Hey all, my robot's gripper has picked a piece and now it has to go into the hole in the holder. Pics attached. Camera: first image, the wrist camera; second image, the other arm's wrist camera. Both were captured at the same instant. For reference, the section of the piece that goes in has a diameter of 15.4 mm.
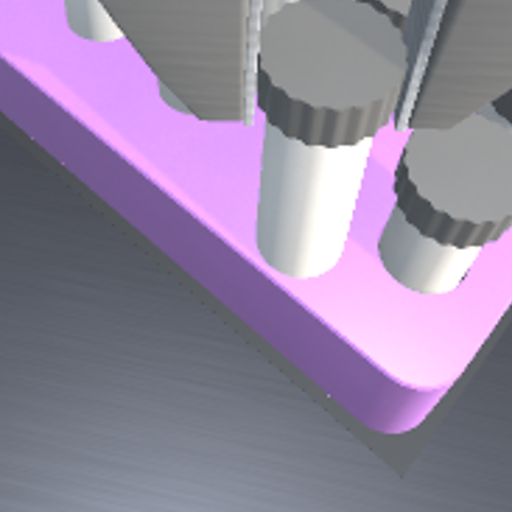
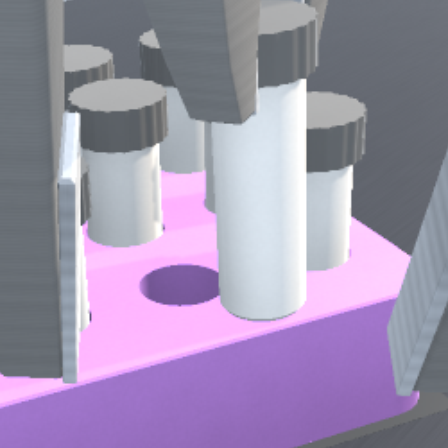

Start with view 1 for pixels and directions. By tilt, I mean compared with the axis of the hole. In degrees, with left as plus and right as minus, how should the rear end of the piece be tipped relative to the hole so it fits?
-2°
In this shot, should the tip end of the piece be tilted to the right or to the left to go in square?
It should be tilted to the left.
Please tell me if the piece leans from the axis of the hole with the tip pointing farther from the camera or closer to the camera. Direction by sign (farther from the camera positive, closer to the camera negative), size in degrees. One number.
-1
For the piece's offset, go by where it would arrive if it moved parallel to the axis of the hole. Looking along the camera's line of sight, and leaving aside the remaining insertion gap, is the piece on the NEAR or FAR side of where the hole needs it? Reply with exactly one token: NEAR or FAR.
NEAR
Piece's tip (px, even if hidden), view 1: (298,239)
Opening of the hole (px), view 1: (303,160)
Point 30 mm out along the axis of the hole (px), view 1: (324,62)
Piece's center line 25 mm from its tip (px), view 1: (312,163)
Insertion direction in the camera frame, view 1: [-0.04, 0.60, 0.80]
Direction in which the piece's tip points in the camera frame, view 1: [-0.01, 0.62, 0.79]
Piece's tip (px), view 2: (262,301)
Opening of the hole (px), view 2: (182,284)
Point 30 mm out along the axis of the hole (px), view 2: (177,133)
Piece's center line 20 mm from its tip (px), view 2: (260,201)
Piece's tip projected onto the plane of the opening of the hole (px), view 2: (262,303)
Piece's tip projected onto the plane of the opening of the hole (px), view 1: (298,240)
